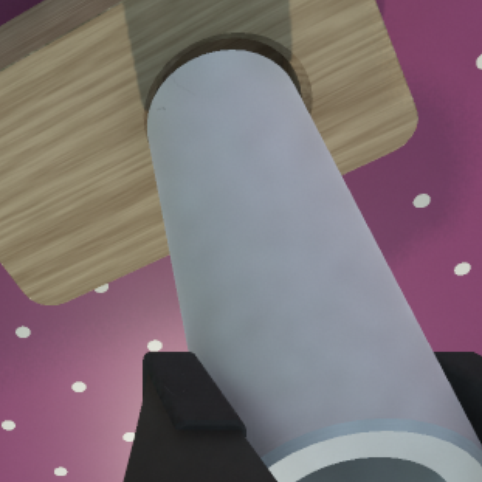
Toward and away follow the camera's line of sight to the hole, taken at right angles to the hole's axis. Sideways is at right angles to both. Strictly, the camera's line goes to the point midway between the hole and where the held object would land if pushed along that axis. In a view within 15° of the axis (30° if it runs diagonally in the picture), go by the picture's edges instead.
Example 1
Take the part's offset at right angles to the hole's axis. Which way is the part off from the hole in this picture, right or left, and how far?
Left, 1.6 mm
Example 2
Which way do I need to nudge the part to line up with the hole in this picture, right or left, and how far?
Right, 1.6 mm
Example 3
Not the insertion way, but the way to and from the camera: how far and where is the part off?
1.4 mm too close to the camera
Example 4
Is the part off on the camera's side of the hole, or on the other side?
the camera's side
